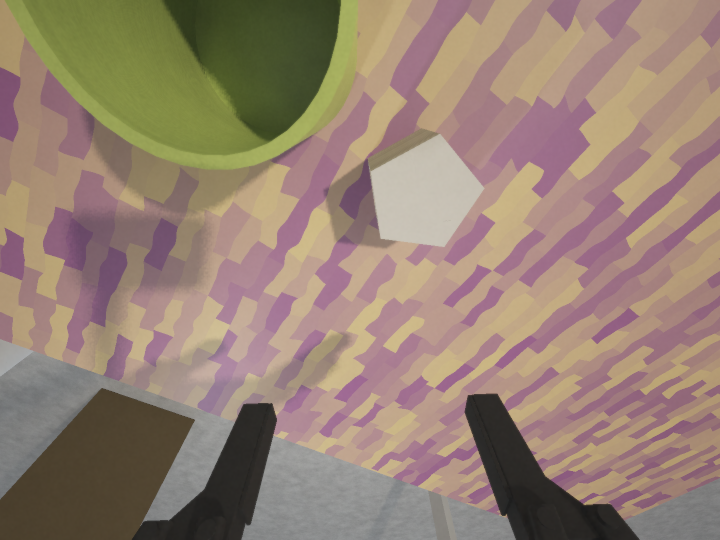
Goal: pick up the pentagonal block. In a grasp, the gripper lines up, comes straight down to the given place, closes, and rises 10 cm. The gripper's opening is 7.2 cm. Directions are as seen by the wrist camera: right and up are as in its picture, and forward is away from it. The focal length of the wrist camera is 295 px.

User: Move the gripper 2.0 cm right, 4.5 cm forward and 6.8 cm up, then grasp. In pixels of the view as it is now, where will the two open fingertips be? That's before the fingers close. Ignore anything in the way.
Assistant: (337, 243) and (473, 236)

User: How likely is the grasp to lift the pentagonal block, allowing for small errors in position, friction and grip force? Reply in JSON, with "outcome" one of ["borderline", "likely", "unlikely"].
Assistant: {"outcome": "unlikely"}

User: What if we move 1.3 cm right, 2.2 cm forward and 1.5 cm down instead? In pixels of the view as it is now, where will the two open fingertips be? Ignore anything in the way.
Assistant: (317, 422) and (476, 415)

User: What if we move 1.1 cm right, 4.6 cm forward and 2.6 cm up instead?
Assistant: (321, 321) and (455, 315)

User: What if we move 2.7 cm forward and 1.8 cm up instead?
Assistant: (291, 344) and (445, 337)

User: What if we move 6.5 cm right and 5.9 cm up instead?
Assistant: (445, 256) and (637, 247)

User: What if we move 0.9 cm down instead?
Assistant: (275, 434) and (465, 426)

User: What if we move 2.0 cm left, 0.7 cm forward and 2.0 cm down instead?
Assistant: (230, 450) and (408, 443)

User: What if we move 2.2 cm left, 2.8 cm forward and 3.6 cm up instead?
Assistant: (245, 307) and (397, 300)
